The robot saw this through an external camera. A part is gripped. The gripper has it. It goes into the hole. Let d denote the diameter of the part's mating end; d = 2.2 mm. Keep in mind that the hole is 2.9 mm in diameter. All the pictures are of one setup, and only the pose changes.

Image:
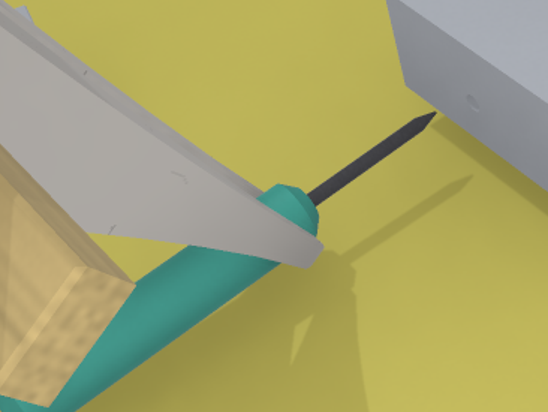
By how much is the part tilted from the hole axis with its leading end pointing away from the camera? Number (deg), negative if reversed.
-2
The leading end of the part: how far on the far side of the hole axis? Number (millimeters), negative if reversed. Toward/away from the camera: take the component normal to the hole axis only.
7.2
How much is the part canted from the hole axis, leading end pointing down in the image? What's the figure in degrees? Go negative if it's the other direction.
-2
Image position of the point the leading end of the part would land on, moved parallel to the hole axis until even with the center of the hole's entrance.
[449, 103]

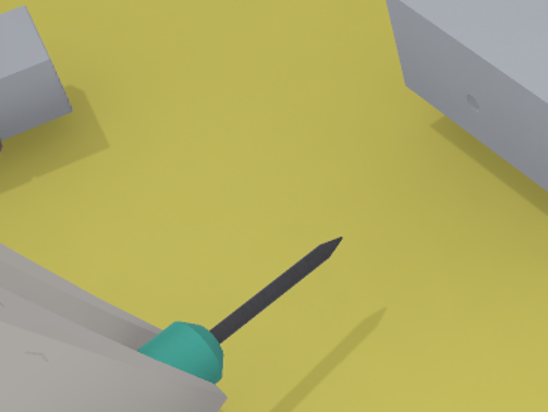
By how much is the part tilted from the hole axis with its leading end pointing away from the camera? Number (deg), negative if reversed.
9
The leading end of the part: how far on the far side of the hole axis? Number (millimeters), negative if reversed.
-0.2
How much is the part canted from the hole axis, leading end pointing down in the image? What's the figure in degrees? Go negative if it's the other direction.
-3
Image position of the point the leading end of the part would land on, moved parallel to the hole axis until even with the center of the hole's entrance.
[494, 132]

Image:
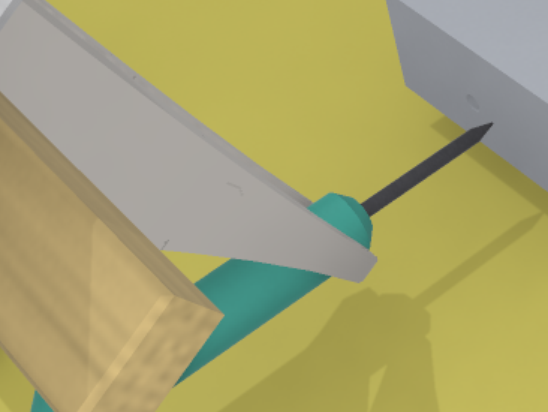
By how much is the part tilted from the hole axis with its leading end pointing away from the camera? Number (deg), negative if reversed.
0
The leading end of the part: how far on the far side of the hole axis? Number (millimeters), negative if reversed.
-3.6
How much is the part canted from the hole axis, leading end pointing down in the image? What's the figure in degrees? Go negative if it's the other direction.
0
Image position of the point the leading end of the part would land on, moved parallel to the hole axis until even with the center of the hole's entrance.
[496, 120]
